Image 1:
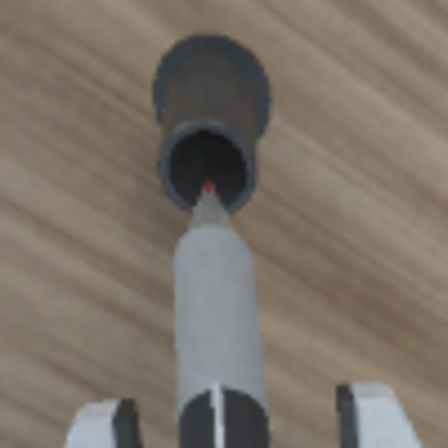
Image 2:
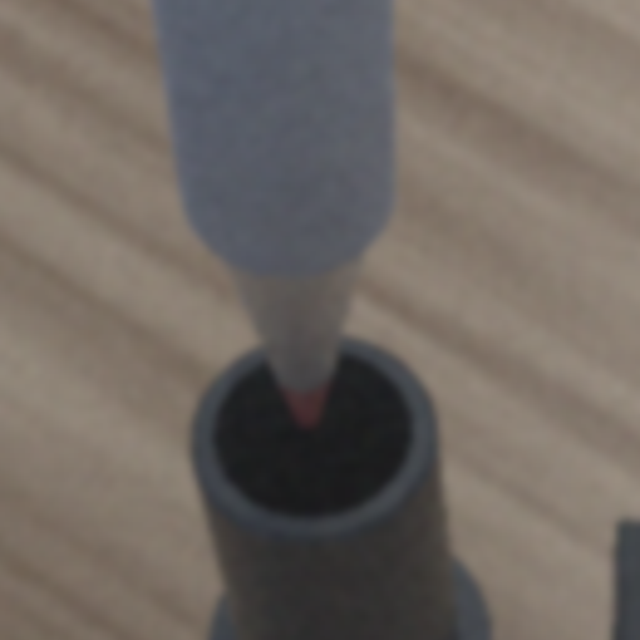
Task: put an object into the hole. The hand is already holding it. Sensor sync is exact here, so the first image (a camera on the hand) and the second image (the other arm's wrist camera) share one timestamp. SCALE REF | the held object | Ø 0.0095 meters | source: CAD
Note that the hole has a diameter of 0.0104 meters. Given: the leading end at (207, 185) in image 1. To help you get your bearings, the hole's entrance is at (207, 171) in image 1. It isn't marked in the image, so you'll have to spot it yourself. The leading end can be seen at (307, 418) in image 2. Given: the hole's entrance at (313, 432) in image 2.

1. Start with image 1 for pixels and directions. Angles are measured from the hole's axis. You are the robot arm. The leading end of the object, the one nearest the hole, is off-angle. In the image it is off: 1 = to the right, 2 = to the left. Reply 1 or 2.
2
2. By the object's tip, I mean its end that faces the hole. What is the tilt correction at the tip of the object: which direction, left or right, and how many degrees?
Right, 4°
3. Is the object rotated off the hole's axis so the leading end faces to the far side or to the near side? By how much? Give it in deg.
1° to the near side
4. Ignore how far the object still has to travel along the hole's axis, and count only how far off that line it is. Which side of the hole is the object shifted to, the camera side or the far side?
The far side, 1 mm.
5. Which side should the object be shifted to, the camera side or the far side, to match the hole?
The camera side, 1 mm.
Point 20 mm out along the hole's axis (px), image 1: (202, 245)
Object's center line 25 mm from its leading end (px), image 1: (214, 287)
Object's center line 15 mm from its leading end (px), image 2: (293, 248)
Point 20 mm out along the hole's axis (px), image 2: (269, 190)
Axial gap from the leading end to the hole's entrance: 2 mm
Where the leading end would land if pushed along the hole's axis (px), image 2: (312, 444)
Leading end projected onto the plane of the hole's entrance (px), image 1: (208, 177)
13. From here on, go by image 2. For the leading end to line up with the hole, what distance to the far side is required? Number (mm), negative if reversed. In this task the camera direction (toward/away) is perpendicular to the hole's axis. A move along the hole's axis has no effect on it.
1
